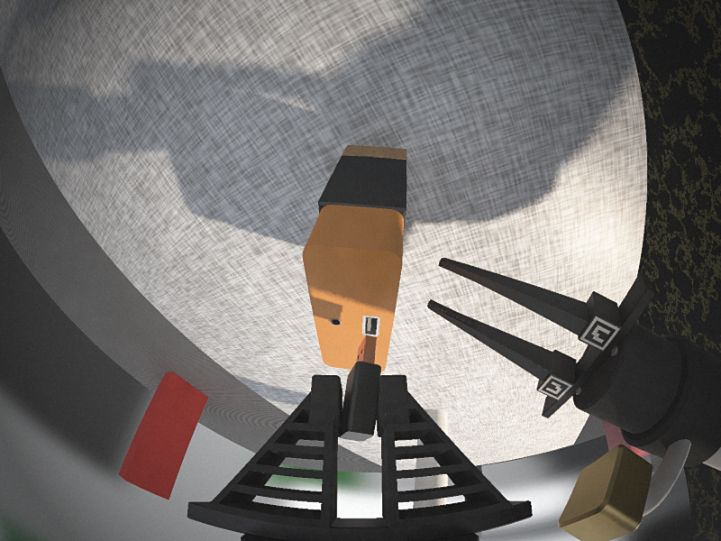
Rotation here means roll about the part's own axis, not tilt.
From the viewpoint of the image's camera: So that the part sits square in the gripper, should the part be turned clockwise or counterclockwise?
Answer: Counterclockwise
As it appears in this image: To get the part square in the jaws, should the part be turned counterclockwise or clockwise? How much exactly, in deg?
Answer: Counterclockwise, 14°
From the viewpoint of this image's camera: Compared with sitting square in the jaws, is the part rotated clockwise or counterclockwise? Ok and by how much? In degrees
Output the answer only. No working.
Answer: Clockwise, 14°
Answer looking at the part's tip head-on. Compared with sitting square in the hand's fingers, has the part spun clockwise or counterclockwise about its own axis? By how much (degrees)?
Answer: Counterclockwise, 14°
